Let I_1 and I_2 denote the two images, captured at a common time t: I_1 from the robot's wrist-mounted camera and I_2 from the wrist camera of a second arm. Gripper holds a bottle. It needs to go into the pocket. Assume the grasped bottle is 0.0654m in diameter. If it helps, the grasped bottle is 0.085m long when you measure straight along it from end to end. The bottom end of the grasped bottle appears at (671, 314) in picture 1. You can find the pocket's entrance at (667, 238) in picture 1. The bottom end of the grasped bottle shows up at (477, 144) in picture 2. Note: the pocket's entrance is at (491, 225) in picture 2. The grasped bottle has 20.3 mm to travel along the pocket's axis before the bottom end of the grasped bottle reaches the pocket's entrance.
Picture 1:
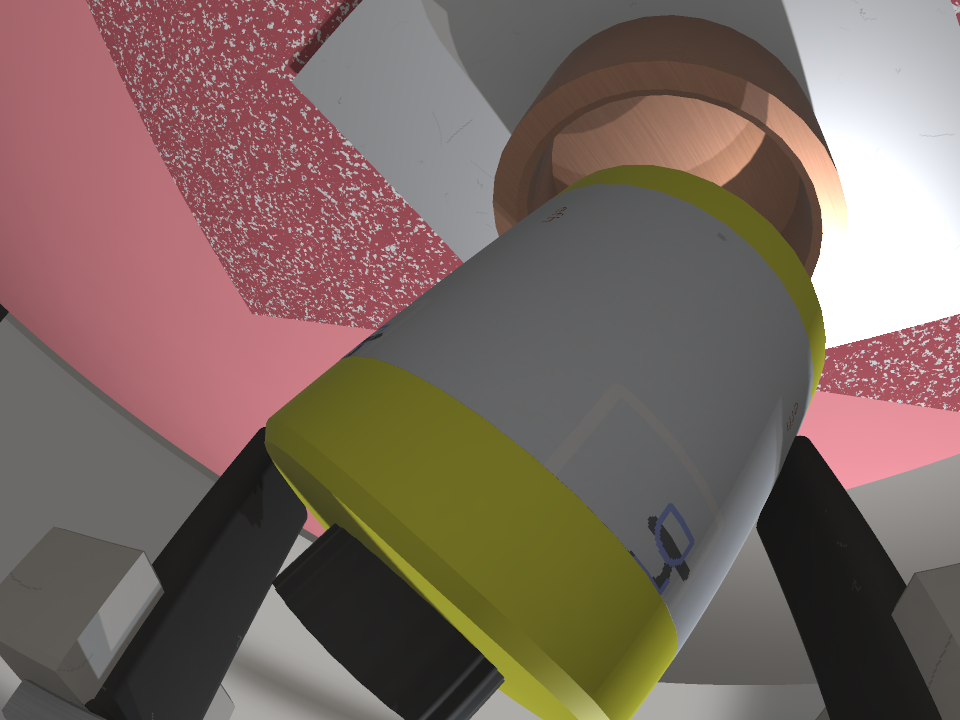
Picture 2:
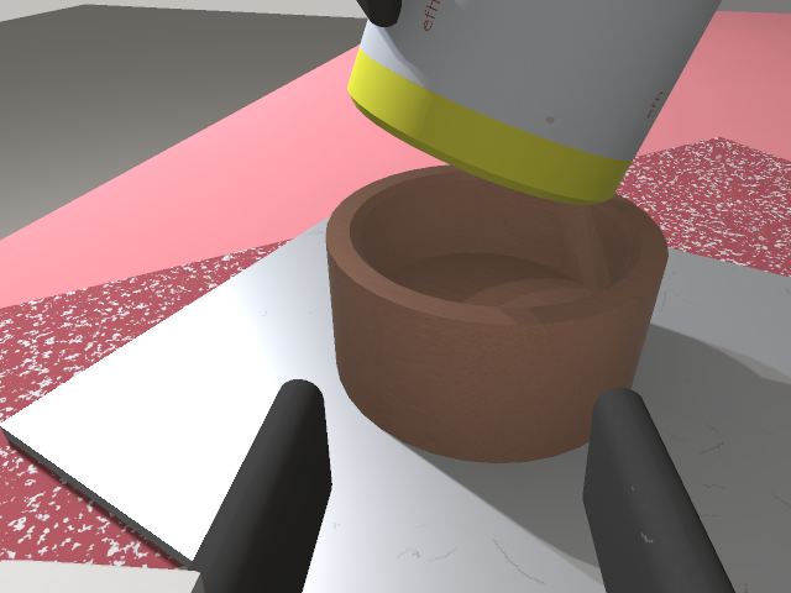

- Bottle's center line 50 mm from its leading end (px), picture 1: (519, 494)
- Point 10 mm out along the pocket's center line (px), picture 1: (663, 265)
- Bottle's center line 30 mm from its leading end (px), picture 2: (534, 10)
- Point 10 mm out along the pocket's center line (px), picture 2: (494, 188)
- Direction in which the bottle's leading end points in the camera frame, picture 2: [-0.34, 0.83, 0.44]
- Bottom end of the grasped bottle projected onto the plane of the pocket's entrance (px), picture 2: (472, 222)
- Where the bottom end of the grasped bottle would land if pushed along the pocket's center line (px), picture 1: (679, 253)
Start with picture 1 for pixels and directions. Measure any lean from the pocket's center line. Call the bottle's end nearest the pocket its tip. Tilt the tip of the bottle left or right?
Left
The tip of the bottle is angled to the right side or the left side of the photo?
It is angled to the right side.
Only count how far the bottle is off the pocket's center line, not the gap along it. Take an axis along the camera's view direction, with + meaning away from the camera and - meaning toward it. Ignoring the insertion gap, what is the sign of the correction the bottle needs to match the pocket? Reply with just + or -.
-
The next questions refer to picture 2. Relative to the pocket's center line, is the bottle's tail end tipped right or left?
Right
